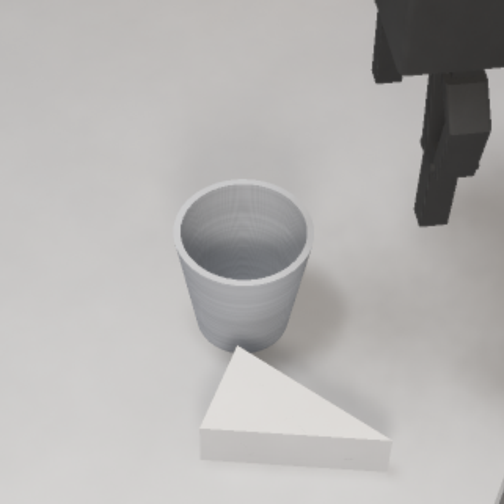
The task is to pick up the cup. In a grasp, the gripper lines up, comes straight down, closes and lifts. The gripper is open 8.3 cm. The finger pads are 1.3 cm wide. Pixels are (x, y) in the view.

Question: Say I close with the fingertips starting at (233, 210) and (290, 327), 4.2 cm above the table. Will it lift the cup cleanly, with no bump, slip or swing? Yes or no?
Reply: Yes
